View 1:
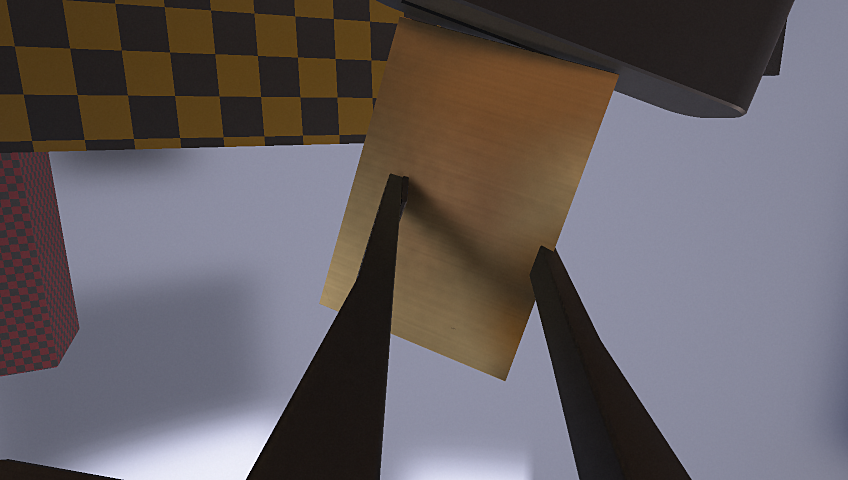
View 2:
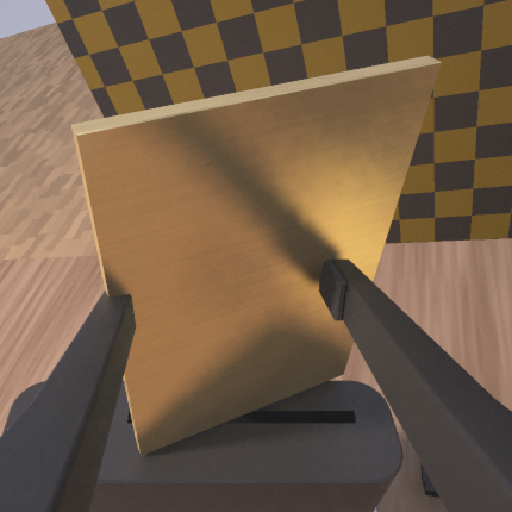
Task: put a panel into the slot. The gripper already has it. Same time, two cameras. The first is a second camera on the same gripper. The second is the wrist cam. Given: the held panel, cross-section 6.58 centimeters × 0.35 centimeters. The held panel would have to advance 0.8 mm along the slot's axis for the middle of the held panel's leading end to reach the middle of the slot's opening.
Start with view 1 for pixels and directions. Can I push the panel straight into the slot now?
Not yet. Turn the panel 23° clockwise, as seen from its tail end. Move the panel 1.9 mm to the right and 2.1 mm toward the viewer. Then guide it straight in.

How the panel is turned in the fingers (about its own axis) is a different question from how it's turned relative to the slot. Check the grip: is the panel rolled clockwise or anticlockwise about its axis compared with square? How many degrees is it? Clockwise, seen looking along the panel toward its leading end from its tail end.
23° anticlockwise

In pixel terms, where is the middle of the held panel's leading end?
(504, 45)

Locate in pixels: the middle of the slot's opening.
(512, 42)

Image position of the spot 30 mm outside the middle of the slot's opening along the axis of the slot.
(478, 145)

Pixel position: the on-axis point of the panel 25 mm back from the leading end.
(477, 129)

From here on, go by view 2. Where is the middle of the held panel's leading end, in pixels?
(246, 408)

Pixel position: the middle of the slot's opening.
(241, 416)

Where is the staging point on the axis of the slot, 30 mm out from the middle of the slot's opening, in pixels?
(248, 354)

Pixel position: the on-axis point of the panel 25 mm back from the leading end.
(250, 355)

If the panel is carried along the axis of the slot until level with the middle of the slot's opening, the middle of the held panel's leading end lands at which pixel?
(245, 409)

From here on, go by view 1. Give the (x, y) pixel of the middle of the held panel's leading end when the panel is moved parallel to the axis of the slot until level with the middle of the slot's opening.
(505, 42)
